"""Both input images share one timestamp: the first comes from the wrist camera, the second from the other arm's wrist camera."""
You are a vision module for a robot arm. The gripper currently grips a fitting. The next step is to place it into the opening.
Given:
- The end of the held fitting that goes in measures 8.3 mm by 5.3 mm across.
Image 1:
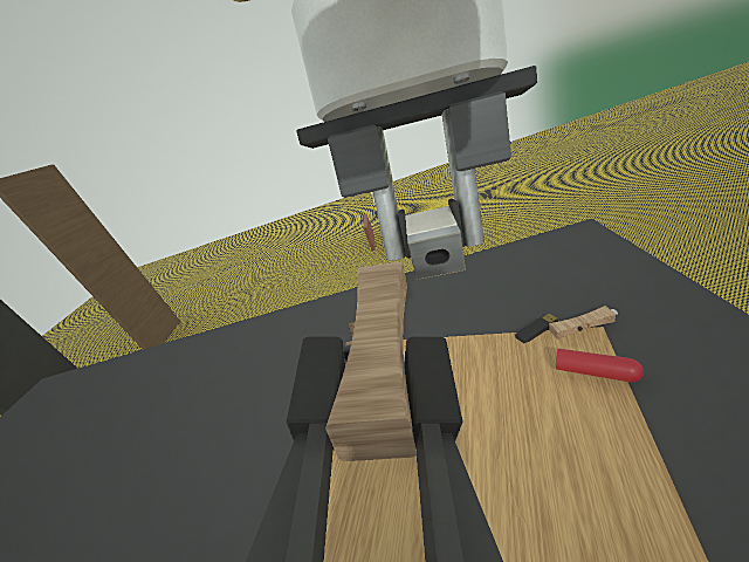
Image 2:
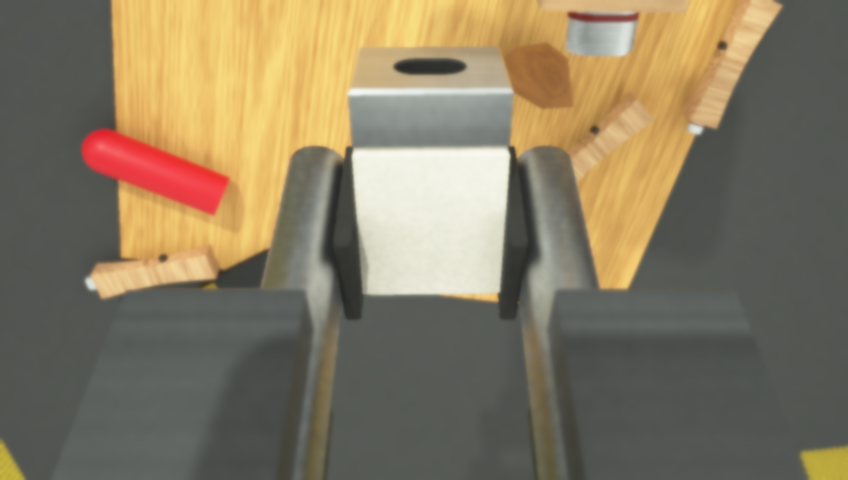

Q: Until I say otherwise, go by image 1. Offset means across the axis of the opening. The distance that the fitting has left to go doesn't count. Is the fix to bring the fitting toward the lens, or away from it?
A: Toward the lens, 2.5 mm.
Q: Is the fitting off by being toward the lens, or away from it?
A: Away from the lens, 2.5 mm.
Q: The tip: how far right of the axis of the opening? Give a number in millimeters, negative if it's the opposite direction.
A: -20.5
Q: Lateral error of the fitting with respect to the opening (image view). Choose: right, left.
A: Left
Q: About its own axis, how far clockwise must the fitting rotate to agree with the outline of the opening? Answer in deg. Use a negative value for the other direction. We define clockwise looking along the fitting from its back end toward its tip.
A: -3
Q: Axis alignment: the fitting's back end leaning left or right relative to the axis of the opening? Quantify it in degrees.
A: 0°
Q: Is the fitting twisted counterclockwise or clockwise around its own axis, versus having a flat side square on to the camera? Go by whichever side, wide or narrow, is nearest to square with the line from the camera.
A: counterclockwise
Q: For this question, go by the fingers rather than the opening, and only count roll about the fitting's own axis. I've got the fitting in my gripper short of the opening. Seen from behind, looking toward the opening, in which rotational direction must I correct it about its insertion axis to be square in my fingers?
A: Clockwise
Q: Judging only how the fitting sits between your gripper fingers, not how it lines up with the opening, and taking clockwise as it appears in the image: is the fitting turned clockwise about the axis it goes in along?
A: No
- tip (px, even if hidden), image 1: (383, 270)
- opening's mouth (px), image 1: (437, 257)
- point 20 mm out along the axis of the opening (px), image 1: (444, 285)
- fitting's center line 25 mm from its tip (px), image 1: (380, 310)
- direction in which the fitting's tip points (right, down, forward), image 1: [0.05, -0.51, 0.86]
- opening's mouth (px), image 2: (429, 66)
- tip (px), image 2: (597, 49)
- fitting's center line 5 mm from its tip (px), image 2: (603, 7)
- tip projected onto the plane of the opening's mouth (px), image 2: (595, 64)
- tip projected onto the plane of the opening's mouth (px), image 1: (383, 268)
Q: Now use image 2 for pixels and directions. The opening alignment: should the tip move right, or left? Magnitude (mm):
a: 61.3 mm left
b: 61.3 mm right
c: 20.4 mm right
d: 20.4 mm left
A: d
